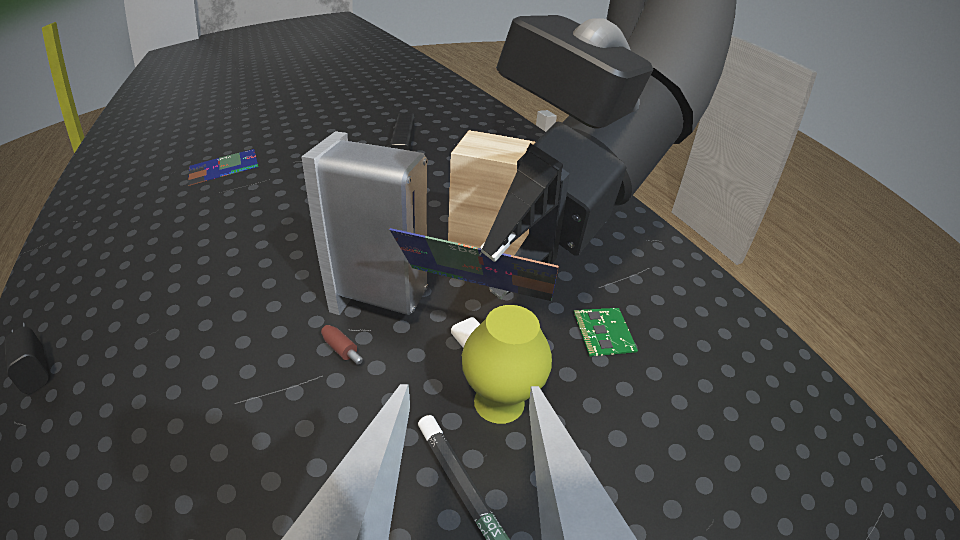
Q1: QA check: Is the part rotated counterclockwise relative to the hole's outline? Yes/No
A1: Yes

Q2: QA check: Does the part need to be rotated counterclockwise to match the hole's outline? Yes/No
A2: No

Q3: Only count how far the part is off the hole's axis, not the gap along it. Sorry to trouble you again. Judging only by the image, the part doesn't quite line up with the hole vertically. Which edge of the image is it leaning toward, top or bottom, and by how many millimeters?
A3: Bottom, 12 mm

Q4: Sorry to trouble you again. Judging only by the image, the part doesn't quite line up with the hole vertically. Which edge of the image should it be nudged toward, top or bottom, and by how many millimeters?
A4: Top, 12 mm

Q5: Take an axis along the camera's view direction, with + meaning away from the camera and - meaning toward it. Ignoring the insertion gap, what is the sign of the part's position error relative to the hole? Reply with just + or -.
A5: -
